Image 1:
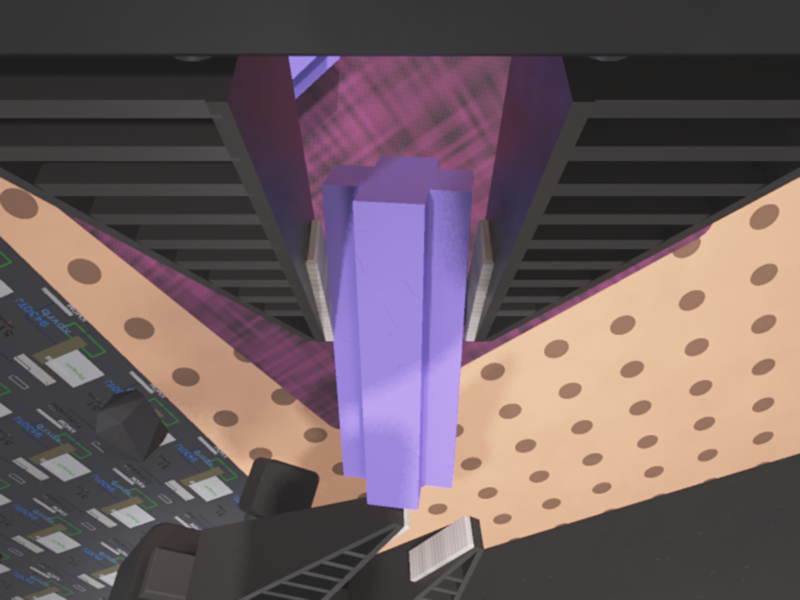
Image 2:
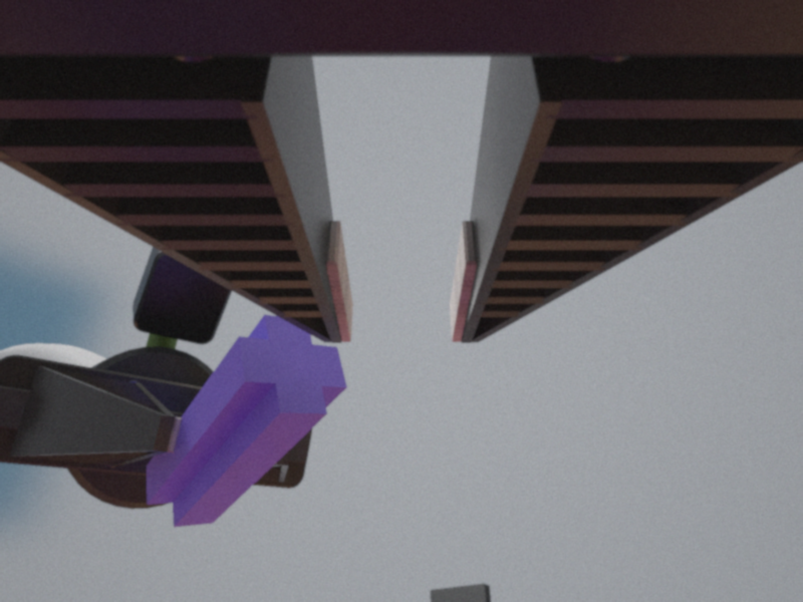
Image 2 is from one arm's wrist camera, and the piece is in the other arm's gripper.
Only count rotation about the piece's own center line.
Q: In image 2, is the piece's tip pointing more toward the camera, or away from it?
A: toward
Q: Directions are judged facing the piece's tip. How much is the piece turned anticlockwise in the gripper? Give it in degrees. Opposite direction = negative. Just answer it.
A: 8
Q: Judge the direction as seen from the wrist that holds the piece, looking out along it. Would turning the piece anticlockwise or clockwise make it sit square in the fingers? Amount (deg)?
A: 8 degrees anticlockwise
